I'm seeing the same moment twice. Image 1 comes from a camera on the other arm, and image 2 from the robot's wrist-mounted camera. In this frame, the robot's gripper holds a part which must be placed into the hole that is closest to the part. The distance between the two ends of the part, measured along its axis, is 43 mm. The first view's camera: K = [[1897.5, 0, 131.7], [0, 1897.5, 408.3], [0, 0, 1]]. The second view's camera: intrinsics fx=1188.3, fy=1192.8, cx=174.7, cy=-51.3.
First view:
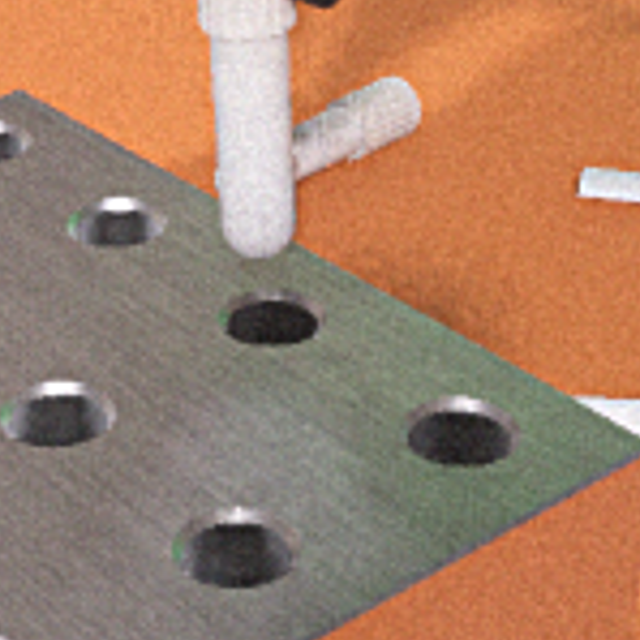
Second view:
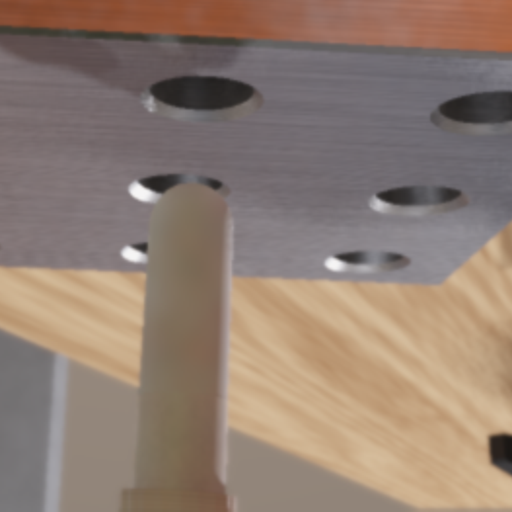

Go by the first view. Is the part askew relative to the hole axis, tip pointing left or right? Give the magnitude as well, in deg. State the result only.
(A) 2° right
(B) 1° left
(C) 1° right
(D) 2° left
A

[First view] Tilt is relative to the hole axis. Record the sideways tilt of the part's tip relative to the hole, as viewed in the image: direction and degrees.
Right, 2°

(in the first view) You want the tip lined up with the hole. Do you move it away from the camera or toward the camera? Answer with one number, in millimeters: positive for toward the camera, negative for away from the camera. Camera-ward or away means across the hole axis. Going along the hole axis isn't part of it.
0

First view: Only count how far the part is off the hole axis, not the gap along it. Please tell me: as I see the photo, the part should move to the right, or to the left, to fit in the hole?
To the right
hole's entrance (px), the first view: (272, 317)
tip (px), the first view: (260, 253)
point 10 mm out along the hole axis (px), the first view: (271, 245)
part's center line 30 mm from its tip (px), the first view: (247, 16)
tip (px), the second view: (193, 185)
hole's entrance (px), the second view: (201, 100)
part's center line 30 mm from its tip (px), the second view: (178, 498)
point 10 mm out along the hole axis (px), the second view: (200, 190)
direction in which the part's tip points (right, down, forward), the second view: [0.05, -0.89, 0.46]
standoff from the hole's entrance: 9 mm
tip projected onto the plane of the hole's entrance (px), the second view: (194, 103)
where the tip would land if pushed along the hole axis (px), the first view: (260, 318)
